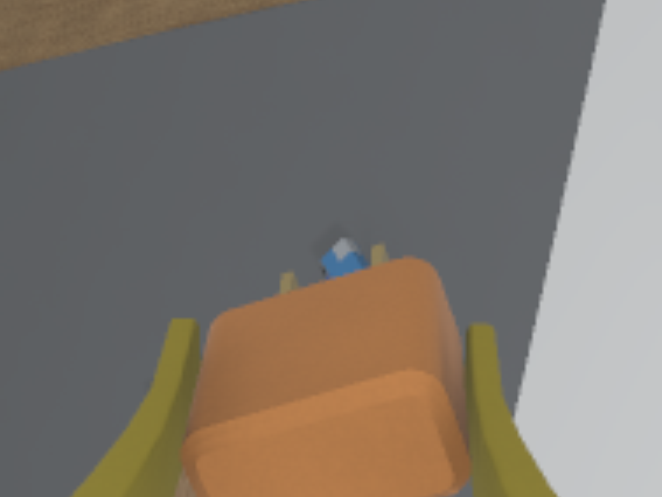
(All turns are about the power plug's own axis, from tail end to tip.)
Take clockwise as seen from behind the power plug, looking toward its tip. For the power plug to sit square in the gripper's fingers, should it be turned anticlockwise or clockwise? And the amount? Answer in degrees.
Clockwise, 20°
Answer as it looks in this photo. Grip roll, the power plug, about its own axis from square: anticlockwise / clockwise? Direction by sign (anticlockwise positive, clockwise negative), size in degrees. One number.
+20
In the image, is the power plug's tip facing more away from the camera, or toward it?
Away
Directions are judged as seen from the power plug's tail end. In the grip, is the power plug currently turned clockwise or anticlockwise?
Anticlockwise
